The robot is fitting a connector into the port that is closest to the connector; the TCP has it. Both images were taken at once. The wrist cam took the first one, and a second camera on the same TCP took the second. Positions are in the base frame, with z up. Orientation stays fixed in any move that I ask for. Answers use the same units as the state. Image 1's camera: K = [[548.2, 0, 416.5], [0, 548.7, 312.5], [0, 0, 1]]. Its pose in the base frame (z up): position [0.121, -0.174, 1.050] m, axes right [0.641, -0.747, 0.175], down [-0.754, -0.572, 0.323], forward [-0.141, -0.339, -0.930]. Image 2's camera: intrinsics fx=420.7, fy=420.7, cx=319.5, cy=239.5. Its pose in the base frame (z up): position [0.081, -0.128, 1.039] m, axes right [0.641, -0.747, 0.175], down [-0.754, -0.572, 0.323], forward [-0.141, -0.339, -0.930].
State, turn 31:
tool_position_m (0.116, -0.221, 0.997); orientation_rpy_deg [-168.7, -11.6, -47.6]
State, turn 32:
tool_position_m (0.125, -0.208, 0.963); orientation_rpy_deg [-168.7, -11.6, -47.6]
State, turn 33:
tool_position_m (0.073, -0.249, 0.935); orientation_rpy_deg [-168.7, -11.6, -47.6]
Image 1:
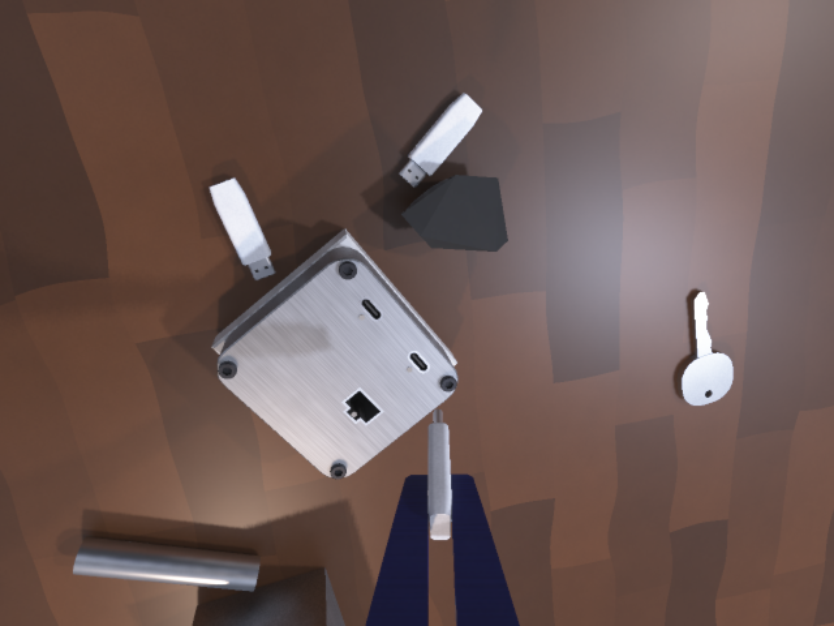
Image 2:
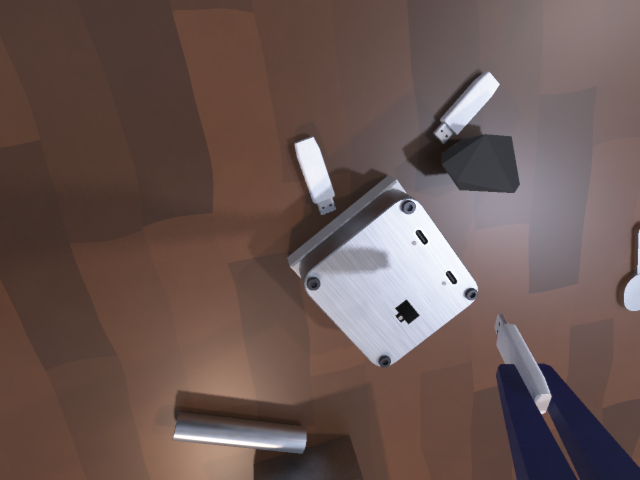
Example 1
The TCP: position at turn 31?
(0.116, -0.221, 0.997)
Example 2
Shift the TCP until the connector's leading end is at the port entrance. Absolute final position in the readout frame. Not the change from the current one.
(0.074, -0.251, 0.893)
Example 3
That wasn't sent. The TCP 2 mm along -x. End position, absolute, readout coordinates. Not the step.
(0.071, -0.249, 0.935)
